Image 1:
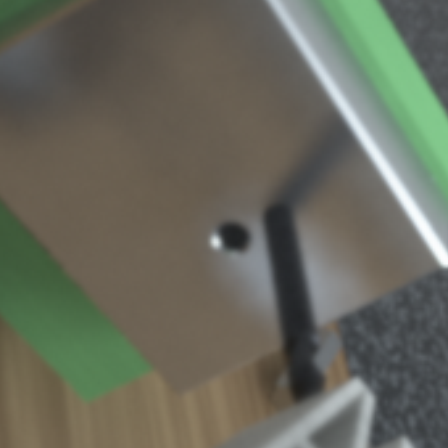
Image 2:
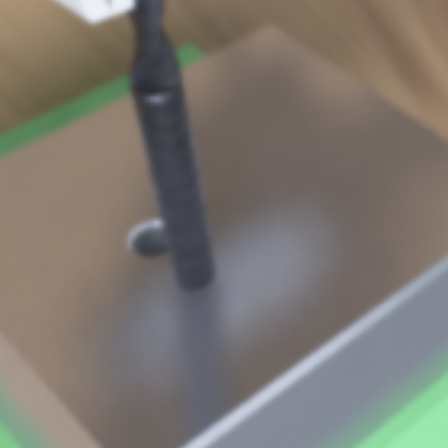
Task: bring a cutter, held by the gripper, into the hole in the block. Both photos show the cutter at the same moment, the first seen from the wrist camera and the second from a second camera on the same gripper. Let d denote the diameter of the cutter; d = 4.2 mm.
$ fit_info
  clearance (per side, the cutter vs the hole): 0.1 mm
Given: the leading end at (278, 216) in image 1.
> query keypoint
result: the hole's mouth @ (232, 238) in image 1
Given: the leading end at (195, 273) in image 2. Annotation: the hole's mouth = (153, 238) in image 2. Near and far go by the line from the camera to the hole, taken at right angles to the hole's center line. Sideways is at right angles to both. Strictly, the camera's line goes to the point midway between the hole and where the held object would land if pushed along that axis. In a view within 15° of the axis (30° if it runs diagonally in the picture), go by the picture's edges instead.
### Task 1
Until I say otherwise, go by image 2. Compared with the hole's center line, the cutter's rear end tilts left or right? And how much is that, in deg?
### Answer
Left, 3 degrees
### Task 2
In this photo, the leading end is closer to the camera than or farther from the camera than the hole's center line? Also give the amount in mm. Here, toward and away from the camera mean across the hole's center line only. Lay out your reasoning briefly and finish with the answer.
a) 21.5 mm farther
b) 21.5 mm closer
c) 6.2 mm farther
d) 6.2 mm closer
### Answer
Image 2: leading end at (195, 273), hole at (153, 238)
Image 1: leading end at (278, 216), hole at (232, 238)
Let g be the gap along the axis, d the offset away from image 2's camera, and s the offset to the right in image 2
s ≈ 3.5 mm
In image 2 it looks -4.0 mm out along the axis: 0.72 g + 0.69 d - 0.01 s = -4.0
In image 1 it looks 4.5 mm across the axis (right is positive): -0.93 d - 0.37 s = 4.5
Solving: g = 0.5 mm, d = -6.2 mm
Answer: d
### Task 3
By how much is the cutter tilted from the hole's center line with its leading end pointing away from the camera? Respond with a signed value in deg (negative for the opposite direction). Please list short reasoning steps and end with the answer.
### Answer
If it were straight, the cutter would be seen about 44° from end-on
It's seen about 32° from end-on
Its rear end leans 44 - 32 = 12° closer to the camera, so its leading end points farther from the camera
Answer: 12
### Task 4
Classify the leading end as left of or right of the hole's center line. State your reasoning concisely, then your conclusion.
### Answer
Leading end at (195, 273), hole at (153, 238)
Gap along the axis ≈ 0.5 mm
Pushed straight in, it lands at (195, 277)
Its miss has a component of 36.8 px right
Scale that way ≈ 10.41 px/mm
Offset = 36.8 / 10.41 = 3.5 mm
Answer: Right
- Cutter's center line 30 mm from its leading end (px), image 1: (303, 354)
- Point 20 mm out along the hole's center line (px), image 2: (129, 80)
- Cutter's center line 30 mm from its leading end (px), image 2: (153, 70)
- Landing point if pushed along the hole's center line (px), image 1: (278, 214)
